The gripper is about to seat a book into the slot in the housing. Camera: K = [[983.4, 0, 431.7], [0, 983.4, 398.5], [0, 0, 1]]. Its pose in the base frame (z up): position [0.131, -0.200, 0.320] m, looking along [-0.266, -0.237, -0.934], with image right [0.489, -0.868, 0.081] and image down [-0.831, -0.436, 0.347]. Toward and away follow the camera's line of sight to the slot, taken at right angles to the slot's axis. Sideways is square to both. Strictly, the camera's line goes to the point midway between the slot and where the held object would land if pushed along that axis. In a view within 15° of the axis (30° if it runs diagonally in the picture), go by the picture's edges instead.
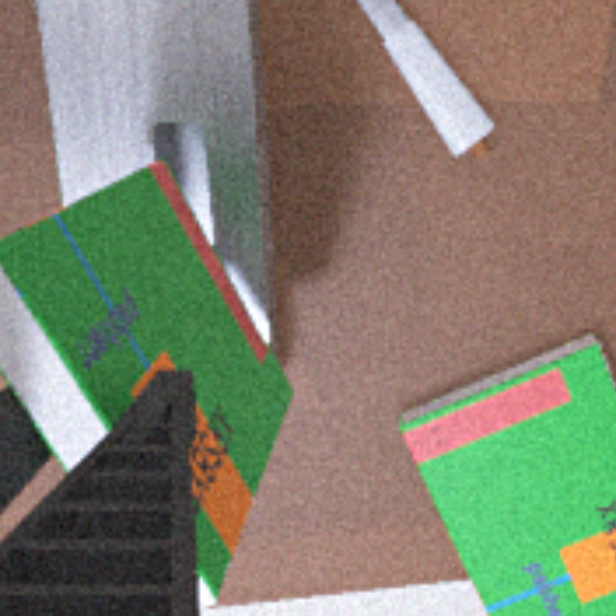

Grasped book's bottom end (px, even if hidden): (214,289)
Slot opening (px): (189,258)
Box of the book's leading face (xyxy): [128, 158, 293, 408]
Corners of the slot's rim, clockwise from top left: (151,122), (203,121), (223,381), (176,382)
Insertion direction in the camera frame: [-0.08, -0.35, 0.93]
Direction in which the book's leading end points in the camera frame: [0.00, -0.36, 0.93]
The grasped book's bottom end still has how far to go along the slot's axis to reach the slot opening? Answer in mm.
Can't tell exactly from this far: roughly 3 to 33 mm. A closer look would settle it.
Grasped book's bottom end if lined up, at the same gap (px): (179,271)
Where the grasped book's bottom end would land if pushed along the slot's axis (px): (221,275)
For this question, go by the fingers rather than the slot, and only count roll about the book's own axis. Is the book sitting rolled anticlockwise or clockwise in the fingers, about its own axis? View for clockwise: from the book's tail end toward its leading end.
Anticlockwise
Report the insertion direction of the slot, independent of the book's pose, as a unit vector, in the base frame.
[0.00, 0.00, -1.00]
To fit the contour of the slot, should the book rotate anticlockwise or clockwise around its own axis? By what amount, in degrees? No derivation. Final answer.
25 deg clockwise
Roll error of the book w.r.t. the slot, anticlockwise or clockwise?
Anticlockwise
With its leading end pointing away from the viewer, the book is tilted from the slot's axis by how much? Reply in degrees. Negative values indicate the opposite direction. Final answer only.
-3
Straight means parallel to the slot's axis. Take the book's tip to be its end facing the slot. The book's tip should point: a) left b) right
a
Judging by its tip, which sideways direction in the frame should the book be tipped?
Left
